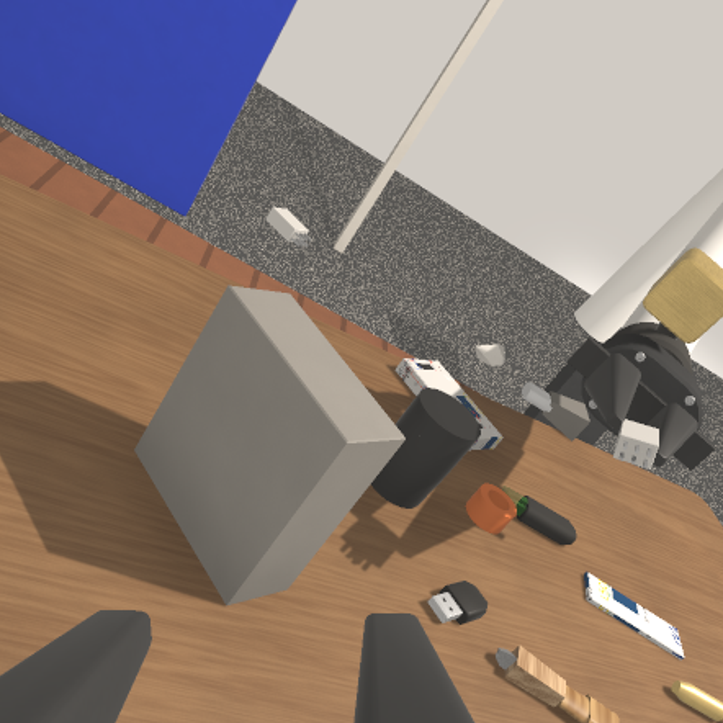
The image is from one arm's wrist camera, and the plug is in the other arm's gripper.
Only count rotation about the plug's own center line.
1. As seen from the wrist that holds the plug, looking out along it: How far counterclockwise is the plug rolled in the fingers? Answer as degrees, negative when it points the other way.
-26
